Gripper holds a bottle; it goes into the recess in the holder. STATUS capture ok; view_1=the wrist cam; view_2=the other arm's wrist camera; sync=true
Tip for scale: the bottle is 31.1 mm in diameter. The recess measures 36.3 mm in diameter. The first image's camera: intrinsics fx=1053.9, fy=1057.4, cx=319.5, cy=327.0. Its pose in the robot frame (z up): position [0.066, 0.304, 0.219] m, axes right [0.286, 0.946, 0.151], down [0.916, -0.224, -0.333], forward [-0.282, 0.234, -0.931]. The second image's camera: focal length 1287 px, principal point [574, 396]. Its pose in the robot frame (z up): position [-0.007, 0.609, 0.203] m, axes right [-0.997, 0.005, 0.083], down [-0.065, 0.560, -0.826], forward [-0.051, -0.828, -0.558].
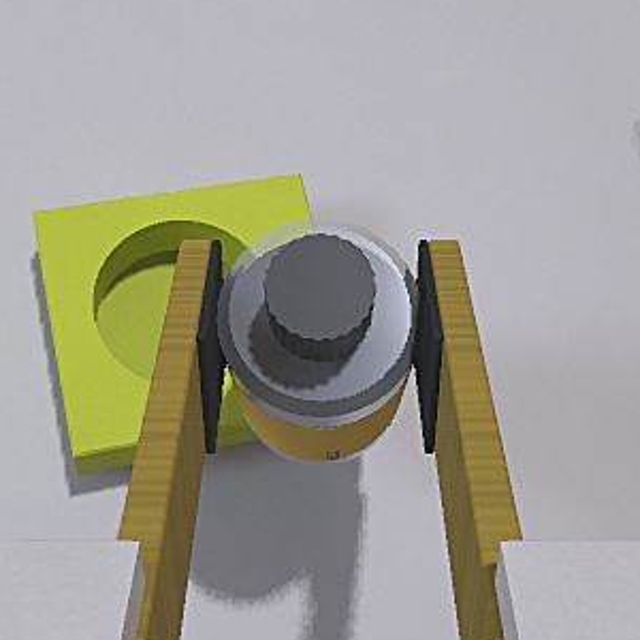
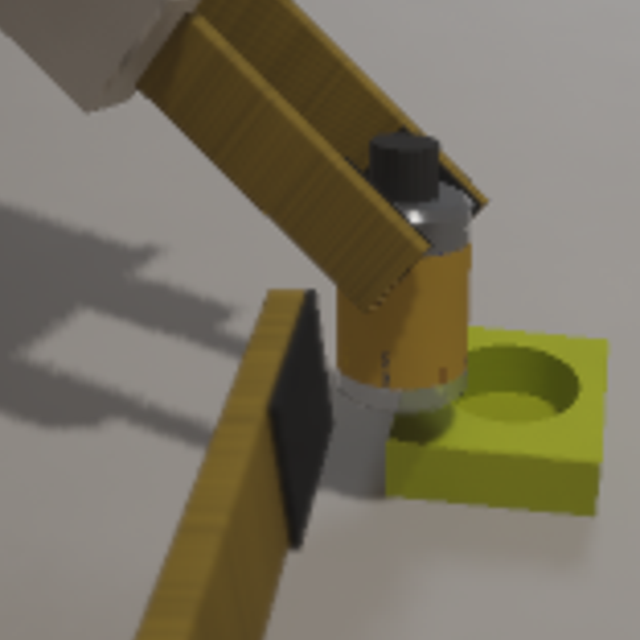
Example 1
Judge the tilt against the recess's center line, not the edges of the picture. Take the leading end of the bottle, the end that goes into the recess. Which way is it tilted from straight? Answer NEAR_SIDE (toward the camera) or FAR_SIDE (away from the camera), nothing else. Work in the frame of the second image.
NEAR_SIDE
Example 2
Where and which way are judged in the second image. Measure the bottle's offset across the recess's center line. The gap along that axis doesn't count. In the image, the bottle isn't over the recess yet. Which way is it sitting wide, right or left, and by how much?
Left, 27 mm
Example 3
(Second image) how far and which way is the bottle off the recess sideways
27 mm left
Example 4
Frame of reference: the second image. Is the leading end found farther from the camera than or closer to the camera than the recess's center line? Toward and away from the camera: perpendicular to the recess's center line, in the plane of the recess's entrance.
closer
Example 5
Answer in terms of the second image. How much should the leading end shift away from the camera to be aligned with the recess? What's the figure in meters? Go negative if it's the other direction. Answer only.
0.019
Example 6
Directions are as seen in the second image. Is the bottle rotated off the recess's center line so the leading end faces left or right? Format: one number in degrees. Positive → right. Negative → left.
0
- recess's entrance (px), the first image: [183, 301]
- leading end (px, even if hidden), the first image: [319, 386]
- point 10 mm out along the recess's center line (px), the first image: [185, 283]
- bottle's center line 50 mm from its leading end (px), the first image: [319, 309]
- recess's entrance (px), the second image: [510, 382]
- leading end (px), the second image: [401, 390]
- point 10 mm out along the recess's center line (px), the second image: [513, 349]
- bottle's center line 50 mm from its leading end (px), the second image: [404, 188]
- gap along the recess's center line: 0.009 m
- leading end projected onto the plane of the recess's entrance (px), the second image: [401, 420]
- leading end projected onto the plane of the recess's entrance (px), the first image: [313, 399]
